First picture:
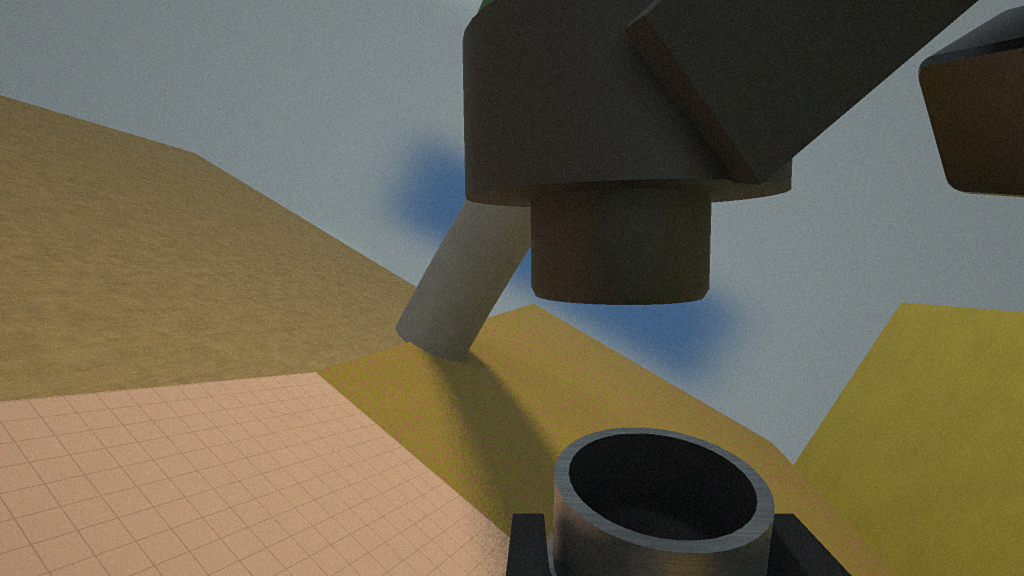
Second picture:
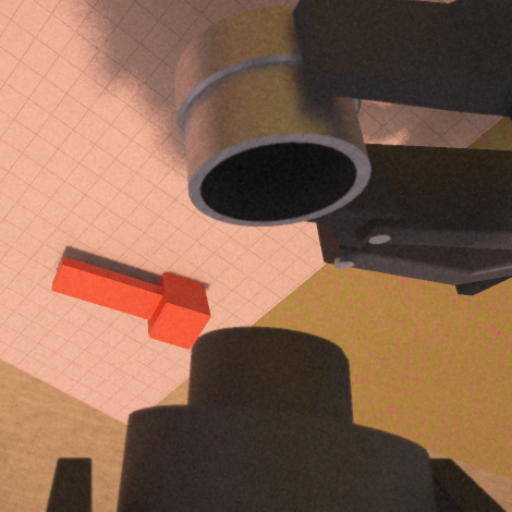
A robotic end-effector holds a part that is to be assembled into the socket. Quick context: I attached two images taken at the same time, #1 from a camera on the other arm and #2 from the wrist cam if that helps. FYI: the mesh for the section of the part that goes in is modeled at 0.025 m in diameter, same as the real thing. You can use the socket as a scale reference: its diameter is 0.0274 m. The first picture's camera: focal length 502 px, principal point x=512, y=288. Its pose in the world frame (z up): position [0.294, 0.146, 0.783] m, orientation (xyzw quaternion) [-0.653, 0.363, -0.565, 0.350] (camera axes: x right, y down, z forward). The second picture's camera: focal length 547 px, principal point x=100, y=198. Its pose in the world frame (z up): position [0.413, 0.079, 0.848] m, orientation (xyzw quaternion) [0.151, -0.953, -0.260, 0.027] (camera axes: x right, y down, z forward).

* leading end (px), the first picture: x=617, y=294
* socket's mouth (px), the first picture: x=658, y=477
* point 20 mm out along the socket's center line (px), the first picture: x=667, y=354
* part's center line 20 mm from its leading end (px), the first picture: x=618, y=154
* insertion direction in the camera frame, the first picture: [0.00, 0.98, 0.22]
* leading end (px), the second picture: x=267, y=351
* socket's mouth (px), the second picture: x=275, y=186
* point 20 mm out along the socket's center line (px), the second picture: x=291, y=289
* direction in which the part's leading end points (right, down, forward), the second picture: [0.16, -0.85, 0.51]
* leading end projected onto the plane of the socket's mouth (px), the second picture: x=249, y=204
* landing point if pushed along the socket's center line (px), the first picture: x=608, y=469

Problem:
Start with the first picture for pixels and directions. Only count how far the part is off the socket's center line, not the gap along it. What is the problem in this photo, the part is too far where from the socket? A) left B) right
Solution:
A

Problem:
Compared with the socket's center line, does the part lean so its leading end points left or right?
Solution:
right

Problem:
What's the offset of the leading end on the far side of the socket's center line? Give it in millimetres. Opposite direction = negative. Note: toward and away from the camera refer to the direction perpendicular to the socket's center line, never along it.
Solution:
0

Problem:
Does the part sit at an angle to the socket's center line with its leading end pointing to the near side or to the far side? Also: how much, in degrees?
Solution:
7° to the near side

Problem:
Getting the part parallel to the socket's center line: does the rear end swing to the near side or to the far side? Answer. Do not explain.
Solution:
near side
